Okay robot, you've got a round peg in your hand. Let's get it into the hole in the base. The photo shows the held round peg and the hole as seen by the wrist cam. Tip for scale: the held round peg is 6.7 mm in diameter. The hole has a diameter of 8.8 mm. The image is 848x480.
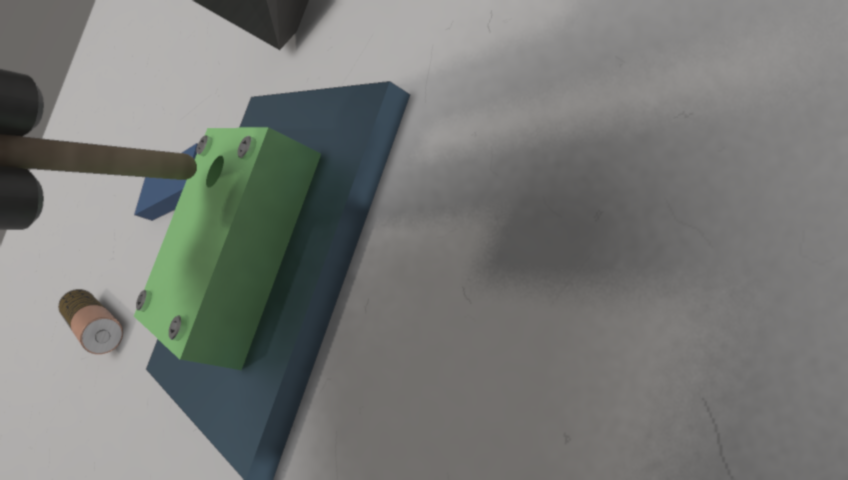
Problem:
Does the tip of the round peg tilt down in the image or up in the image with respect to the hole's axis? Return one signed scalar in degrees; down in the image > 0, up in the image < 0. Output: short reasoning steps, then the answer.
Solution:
Tip at (195, 167)
30 mm back along its center line: (58, 155)
If it were straight, that would be at (65, 114)
The difference has a component of 40.5 px down in the image
At about 4.58 px/mm, that's 40.5 / 4.58 = 8.8 mm
Its rear end leans asin(8.8 / 30) = 17° that way, so its tip points up in the image
So: -17
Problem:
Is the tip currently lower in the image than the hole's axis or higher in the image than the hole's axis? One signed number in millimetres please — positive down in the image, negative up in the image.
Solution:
1.0
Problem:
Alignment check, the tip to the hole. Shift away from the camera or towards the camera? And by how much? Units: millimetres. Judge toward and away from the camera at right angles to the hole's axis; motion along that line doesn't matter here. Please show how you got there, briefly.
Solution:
Tip at (195, 167), hole at (214, 171)
Gap along the axis ≈ 3.4 mm
Pushed straight in, it lands at (208, 172)
Its miss has a component of 5.3 px away from the camera
Scale that way ≈ 1.39 px/mm
Offset = 5.3 / 1.39 = 3.8 mm
So: Towards, 3.8 mm
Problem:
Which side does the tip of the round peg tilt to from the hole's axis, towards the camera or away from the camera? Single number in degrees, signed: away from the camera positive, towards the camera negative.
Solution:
6
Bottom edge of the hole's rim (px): (207, 187)
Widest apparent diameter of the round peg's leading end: 12 px
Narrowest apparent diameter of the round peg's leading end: 5 px
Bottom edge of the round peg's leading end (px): (195, 173)
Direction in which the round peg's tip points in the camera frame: [0.72, 0.00, 0.70]
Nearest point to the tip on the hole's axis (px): (202, 166)
